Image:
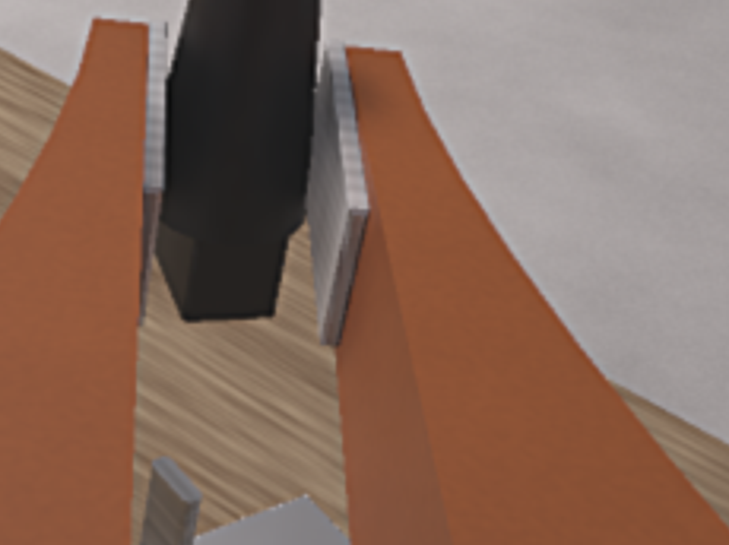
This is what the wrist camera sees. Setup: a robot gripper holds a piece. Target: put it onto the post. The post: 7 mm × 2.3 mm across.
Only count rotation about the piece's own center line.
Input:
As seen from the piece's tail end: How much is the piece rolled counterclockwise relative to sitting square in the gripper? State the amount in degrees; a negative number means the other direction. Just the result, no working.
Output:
15
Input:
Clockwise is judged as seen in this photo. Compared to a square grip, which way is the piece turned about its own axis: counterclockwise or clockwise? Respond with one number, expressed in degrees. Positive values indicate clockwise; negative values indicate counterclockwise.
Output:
-15
